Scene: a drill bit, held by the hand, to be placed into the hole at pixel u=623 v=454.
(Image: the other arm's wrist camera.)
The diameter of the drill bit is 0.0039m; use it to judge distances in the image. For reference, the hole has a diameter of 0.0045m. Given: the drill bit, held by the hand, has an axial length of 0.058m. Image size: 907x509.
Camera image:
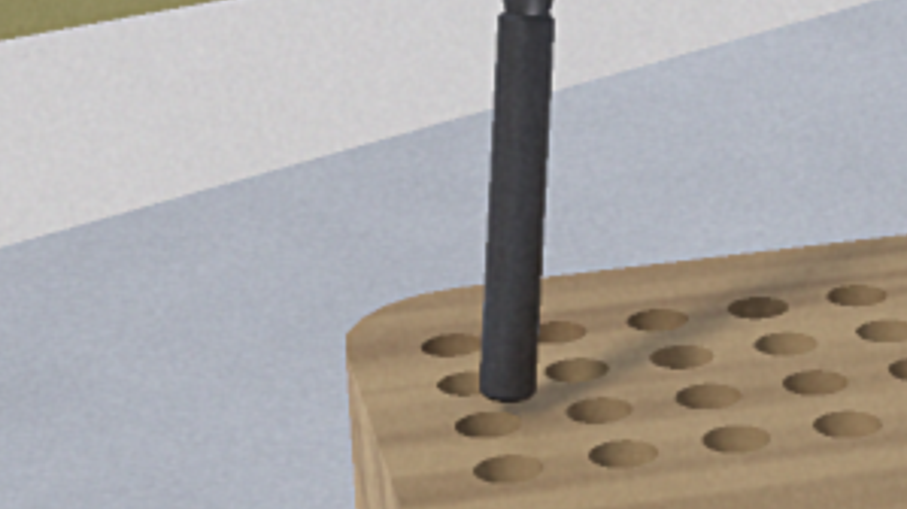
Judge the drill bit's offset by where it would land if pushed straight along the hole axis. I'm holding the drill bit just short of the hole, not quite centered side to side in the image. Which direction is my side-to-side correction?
Rightward.

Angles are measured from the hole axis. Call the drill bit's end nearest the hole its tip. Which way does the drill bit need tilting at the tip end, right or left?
Right

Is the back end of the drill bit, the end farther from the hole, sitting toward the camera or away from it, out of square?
Away from it

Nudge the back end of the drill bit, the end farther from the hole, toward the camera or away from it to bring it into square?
Toward the camera

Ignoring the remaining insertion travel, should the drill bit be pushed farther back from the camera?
No.
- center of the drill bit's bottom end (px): (507, 396)
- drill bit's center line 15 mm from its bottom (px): (518, 175)
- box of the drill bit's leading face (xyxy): [478, 388, 535, 404]
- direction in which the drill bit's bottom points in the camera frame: [-0.05, 1.00, 0.07]
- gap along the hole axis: 0.13 cm
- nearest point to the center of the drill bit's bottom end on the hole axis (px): (622, 435)
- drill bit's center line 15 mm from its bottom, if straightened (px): (495, 182)
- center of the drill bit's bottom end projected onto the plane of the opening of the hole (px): (508, 414)
